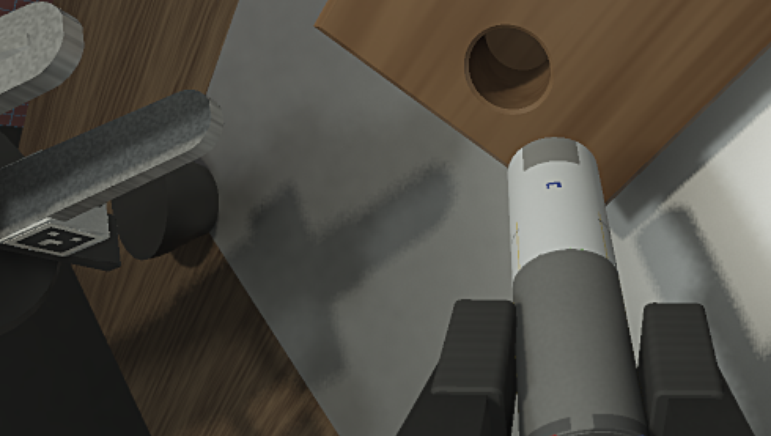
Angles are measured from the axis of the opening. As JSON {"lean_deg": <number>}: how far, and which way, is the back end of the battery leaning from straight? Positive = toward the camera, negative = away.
{"lean_deg": -10}
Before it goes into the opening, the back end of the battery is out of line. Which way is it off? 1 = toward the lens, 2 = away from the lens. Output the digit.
2
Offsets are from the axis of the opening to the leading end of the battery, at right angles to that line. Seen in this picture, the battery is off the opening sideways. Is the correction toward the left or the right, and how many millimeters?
Toward the left, 15 mm
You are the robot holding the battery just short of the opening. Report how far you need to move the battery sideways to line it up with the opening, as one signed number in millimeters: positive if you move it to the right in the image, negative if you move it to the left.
-15 mm
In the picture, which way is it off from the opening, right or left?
right
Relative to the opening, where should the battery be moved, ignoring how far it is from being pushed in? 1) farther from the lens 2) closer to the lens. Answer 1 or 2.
2
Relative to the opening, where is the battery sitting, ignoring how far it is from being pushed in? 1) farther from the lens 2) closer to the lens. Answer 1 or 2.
1
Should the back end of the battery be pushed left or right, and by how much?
Left, 9°
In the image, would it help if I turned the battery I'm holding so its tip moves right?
Yes
